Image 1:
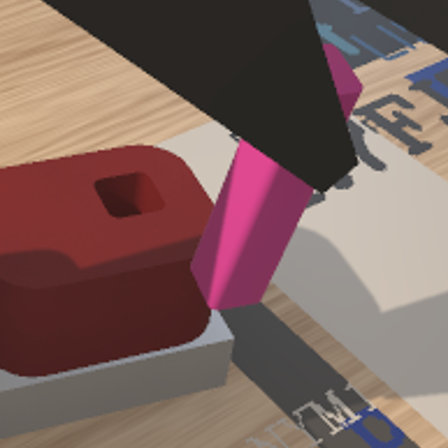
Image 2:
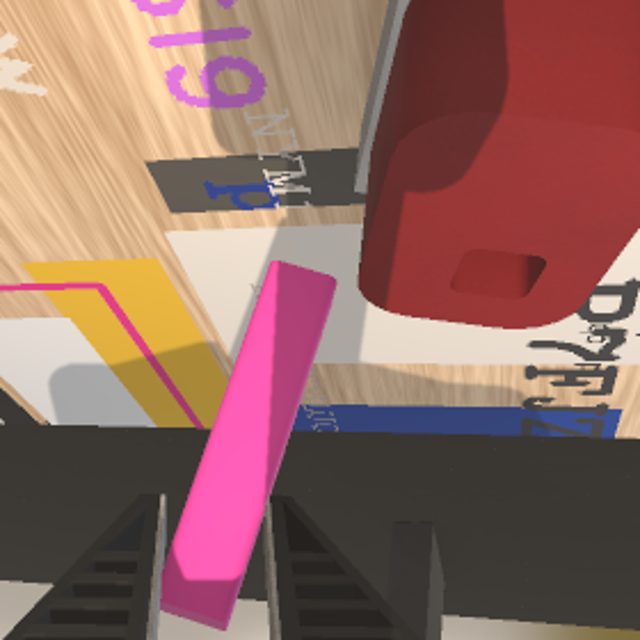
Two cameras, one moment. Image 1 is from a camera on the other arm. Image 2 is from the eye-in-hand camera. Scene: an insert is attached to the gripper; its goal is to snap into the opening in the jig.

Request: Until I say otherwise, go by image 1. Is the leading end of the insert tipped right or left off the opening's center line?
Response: Left

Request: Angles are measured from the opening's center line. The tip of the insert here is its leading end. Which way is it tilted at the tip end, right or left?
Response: left

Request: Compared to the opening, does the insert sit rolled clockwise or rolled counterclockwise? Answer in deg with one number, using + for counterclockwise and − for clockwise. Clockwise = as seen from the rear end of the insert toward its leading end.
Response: 0

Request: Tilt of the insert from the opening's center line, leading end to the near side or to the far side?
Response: Far side

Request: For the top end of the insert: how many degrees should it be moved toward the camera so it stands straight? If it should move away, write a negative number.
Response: -7°

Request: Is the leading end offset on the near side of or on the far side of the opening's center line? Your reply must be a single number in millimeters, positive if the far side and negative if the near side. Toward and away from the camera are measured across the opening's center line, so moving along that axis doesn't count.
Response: -24.5

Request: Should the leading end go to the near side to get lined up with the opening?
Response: No
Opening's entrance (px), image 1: (129, 194)
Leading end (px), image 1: (225, 282)
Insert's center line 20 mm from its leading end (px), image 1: (251, 222)
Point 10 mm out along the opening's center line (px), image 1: (132, 161)
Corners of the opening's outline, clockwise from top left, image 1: (90, 180), (145, 170), (169, 208), (111, 219)
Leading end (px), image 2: (301, 284)
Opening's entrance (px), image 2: (496, 275)
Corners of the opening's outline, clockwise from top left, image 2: (466, 247), (551, 257), (524, 300), (446, 290)
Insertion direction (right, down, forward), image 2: [0.14, -0.93, 0.35]
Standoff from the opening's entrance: 1.5 mm
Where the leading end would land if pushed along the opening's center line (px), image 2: (302, 277)
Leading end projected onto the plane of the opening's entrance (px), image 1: (224, 287)
